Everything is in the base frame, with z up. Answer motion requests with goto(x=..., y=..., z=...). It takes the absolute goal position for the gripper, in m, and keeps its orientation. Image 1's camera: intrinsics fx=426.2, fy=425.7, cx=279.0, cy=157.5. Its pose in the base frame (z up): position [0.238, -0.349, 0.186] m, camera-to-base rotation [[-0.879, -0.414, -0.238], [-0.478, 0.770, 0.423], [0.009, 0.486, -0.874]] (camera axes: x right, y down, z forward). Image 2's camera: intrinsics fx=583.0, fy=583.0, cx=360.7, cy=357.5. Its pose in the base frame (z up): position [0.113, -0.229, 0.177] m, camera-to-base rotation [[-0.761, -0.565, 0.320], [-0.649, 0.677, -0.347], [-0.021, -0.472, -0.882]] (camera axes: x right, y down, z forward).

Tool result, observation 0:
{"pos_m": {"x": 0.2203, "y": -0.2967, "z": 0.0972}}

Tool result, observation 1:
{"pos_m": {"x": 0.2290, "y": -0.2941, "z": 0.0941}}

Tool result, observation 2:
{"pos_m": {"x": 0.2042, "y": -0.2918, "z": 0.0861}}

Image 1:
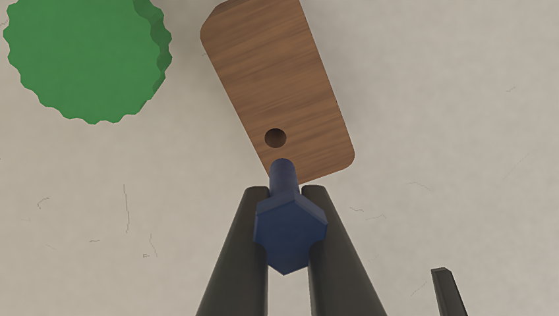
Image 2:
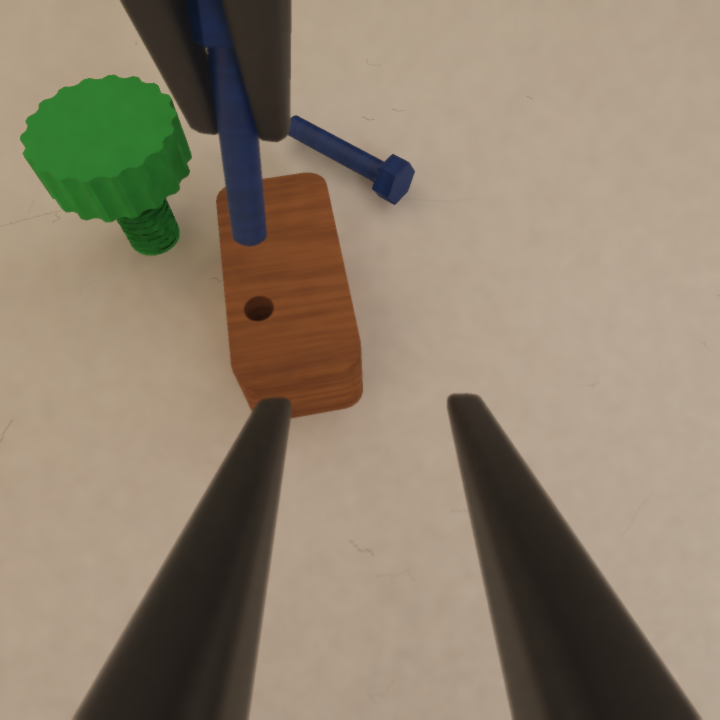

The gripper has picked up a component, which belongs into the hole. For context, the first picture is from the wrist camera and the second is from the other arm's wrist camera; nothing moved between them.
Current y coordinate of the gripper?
-0.2918 m
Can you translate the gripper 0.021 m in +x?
goto(x=0.2252, y=-0.2918, z=0.0861)
